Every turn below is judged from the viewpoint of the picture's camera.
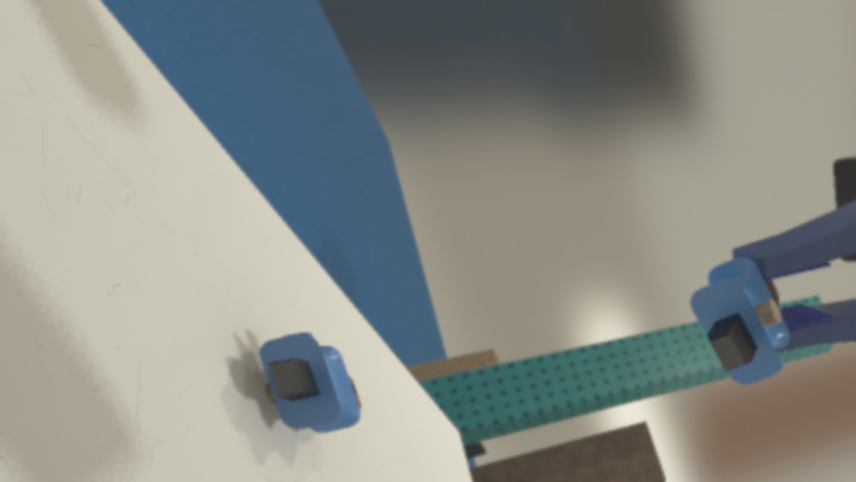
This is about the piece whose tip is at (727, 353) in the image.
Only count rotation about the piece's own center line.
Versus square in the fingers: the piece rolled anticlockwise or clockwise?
Anticlockwise
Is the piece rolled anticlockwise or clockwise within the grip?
Anticlockwise
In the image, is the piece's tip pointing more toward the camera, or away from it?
Toward
